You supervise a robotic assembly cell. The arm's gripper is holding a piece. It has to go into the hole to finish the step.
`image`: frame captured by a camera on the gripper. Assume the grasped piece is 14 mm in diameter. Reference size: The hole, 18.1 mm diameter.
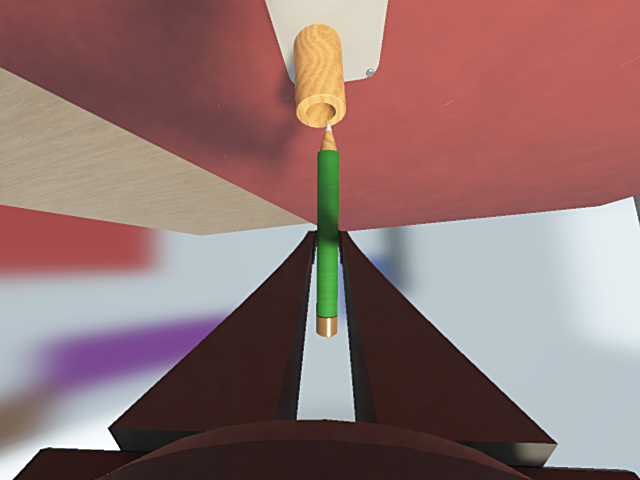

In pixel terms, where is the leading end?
(328, 124)
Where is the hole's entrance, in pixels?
(321, 113)
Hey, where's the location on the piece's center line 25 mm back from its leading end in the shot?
(328, 164)
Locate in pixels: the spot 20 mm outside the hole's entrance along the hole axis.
(322, 144)
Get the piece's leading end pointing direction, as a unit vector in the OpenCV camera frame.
[0.01, -1.00, -0.05]
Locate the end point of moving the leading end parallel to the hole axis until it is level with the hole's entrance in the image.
(328, 119)
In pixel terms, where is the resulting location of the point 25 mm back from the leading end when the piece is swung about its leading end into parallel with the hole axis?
(330, 162)
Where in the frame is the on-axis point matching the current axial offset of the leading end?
(321, 118)
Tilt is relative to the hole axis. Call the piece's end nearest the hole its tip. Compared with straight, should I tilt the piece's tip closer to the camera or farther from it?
Farther from the camera.
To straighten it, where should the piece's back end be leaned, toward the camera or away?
It should be leaned toward the camera.
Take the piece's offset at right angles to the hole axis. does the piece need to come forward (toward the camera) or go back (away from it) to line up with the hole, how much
forward, 7 mm
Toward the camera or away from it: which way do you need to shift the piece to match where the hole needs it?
Toward
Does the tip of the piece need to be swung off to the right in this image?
No.
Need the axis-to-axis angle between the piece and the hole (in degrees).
11
